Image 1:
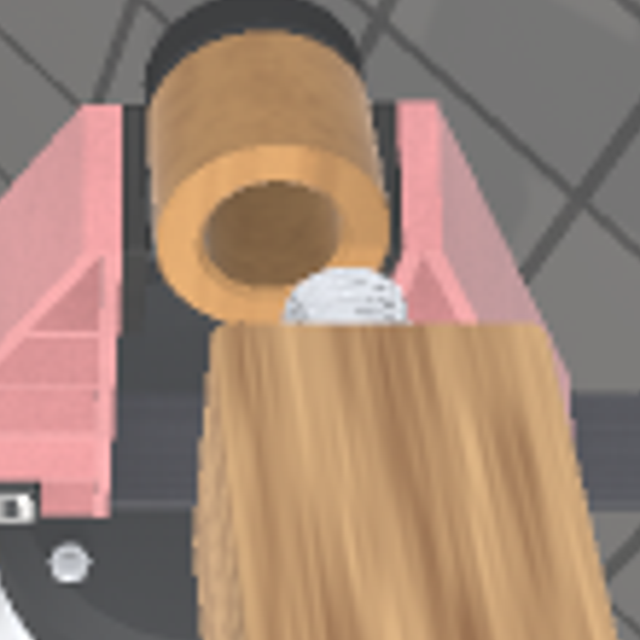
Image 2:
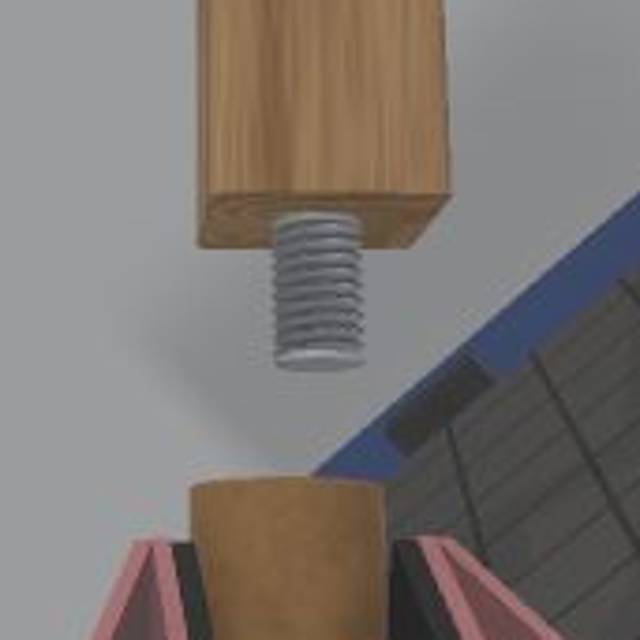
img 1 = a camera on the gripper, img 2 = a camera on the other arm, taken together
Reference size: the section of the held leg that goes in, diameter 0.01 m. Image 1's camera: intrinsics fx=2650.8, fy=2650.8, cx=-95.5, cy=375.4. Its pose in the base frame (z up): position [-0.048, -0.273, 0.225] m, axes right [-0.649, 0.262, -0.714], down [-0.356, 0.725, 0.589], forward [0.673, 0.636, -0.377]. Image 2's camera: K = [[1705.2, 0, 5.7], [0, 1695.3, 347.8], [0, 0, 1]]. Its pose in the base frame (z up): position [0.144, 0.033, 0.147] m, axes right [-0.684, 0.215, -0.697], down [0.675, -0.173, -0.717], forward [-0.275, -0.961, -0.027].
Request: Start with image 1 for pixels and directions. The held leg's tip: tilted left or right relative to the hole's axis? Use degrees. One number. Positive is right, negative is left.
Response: 0
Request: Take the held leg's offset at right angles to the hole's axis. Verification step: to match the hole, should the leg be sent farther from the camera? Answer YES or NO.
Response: YES
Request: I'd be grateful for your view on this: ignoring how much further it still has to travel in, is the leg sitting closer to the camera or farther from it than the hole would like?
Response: closer
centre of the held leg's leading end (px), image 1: [343, 311]
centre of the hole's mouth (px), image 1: [273, 241]
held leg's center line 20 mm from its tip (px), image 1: [370, 486]
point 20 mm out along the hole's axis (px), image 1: [294, 400]
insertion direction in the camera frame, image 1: [0.02, -0.66, 0.75]
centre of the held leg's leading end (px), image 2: [318, 365]
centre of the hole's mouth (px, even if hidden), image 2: [285, 486]
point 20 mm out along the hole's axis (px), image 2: [282, 296]
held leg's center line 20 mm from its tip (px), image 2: [315, 184]
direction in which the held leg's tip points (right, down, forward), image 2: [-0.02, 0.98, -0.18]
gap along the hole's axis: 13.4 mm
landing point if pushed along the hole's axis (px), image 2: [321, 490]
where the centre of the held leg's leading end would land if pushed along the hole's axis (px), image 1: [326, 207]
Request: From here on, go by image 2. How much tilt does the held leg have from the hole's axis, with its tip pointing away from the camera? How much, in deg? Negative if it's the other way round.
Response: 0
